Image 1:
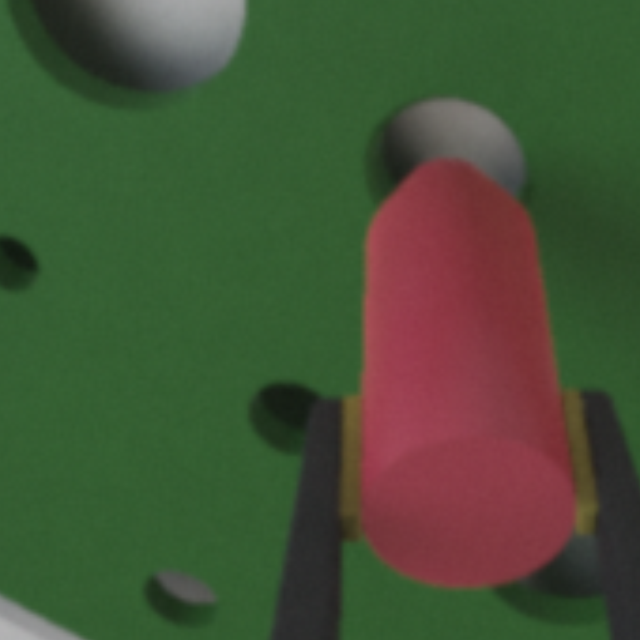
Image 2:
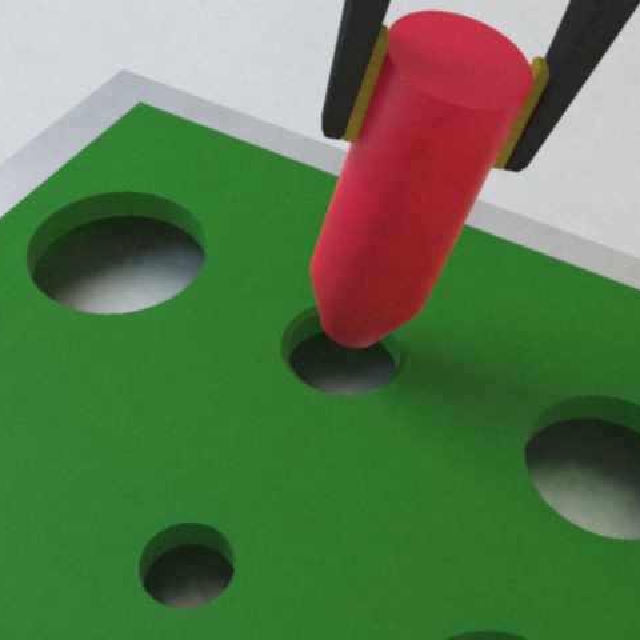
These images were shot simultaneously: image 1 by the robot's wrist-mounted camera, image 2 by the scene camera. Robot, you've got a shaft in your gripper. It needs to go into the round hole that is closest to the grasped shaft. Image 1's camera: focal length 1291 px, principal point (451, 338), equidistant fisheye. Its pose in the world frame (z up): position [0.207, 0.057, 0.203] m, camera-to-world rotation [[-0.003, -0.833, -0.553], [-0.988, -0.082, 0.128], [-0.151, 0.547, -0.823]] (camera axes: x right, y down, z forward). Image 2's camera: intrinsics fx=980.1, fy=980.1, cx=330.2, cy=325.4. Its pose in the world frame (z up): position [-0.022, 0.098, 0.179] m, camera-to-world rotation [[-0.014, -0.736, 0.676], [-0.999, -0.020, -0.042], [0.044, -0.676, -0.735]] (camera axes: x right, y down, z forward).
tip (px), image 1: (447, 195)
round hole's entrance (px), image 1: (447, 173)
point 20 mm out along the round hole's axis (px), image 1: (426, 234)
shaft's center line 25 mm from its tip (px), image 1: (454, 290)
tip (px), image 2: (351, 322)
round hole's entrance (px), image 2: (344, 347)
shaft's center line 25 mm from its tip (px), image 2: (384, 242)
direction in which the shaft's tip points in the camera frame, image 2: [-0.23, 0.60, 0.76]
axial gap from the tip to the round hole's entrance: 7.7 mm
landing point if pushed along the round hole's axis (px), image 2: (349, 346)
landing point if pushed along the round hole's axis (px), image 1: (455, 173)
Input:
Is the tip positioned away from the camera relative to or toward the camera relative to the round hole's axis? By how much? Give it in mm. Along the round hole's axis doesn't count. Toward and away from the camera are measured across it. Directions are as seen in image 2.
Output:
0.3 mm away
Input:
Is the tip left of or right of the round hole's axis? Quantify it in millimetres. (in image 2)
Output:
1.2 mm right
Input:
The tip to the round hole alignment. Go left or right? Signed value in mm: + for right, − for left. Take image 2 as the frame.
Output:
-1.2
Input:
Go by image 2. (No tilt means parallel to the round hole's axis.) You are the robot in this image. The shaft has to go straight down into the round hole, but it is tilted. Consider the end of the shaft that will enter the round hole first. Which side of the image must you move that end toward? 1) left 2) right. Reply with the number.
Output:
2
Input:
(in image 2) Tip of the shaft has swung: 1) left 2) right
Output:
1
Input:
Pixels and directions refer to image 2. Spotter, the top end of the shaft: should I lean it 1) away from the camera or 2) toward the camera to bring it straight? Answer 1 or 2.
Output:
1
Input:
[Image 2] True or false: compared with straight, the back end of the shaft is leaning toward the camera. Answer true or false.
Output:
true
